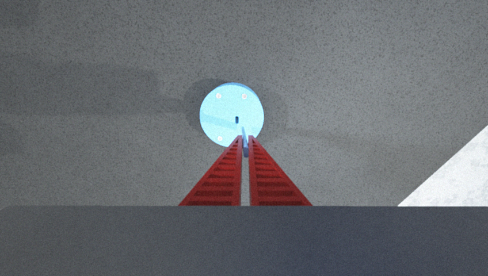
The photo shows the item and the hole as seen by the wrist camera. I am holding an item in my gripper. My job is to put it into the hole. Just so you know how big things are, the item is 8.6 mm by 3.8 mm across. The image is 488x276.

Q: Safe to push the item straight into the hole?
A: Not yet. Tilt the item's rear end 8° away from the viewer, pivoting on its tip. Move the item 7.4 mm to the left and 8.0 mm toward the viewer. Then push it straight in.
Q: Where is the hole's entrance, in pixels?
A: (236, 120)
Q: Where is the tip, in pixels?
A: (242, 130)
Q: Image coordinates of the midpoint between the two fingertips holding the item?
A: (245, 142)
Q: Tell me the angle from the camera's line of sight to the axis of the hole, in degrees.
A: 16
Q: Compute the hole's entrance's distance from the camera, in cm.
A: 20.7 cm
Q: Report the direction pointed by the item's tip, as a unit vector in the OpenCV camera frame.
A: [-0.04, -0.24, 0.97]
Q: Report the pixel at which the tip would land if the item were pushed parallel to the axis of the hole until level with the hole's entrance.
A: (242, 127)
